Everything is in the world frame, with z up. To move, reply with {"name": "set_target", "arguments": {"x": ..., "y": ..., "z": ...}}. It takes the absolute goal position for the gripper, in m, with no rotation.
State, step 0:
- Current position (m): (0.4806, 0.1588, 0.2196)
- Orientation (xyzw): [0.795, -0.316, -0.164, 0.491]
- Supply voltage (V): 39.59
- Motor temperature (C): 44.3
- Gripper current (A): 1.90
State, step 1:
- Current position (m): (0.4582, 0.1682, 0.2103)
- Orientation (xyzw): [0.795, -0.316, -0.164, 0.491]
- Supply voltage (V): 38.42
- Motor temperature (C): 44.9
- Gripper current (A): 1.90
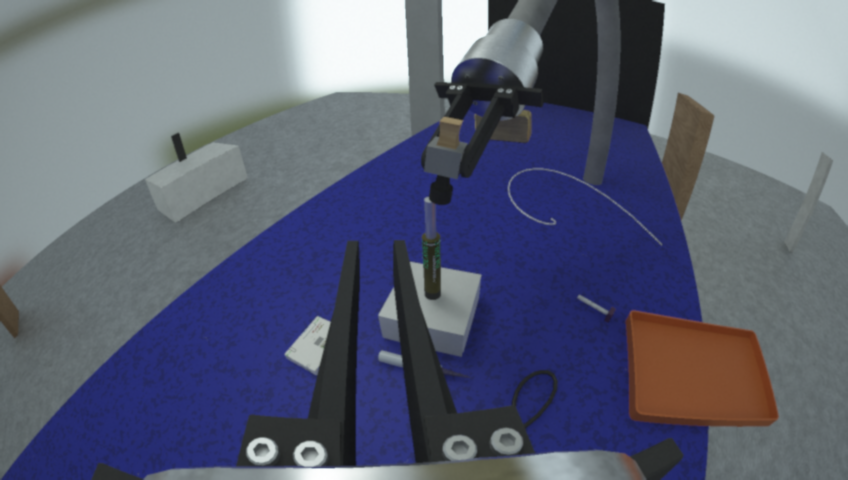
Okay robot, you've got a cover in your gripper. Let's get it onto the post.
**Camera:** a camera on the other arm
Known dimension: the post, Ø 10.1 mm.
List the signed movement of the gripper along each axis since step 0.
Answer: (-0.0224, 0.0094, -0.0093)

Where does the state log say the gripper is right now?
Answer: (0.4582, 0.1682, 0.2103)
